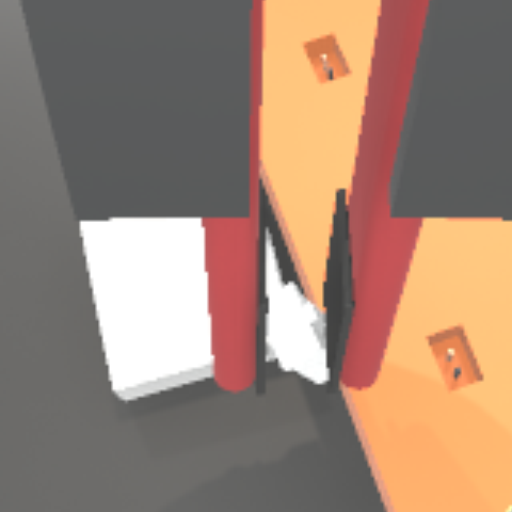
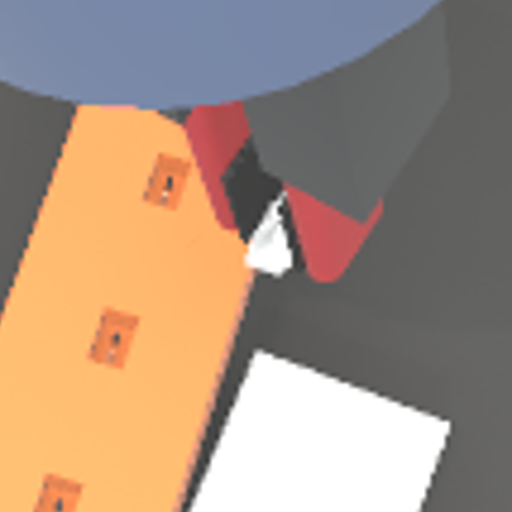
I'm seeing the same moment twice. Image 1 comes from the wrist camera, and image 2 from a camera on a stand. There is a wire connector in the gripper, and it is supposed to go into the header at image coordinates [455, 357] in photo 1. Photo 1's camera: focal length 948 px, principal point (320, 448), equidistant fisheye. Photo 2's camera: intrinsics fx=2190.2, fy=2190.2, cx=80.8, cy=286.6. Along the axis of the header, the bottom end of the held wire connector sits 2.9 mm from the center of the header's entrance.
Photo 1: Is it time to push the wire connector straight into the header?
Not yet. Swing the wire connector's upper end 17.0° right and 2.5° away from the camera, pivoting on its tip. Roll it 3.8° clockwise, as seen from its upper end. Move the wire connector 19.6 mm right. Then push it straight in.

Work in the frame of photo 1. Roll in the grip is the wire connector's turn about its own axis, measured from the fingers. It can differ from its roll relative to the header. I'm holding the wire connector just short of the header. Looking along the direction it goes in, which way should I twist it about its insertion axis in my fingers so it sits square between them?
Clockwise

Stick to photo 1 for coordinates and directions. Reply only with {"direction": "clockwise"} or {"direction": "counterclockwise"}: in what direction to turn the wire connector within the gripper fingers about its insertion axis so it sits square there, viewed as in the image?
{"direction": "clockwise"}

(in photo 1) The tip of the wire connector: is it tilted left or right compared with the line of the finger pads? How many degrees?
25.0° right
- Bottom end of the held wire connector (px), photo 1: (324, 350)
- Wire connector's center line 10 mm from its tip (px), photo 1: (299, 333)
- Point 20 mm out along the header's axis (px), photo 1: (466, 315)
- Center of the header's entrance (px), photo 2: (167, 181)
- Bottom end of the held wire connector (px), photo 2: (267, 243)
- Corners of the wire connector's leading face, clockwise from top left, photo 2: (257, 212), (289, 223), (276, 275), (244, 264)
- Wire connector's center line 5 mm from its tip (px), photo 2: (278, 234)
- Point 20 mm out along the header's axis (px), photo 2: (174, 120)
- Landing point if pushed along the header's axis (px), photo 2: (265, 251)
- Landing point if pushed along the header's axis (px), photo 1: (325, 355)
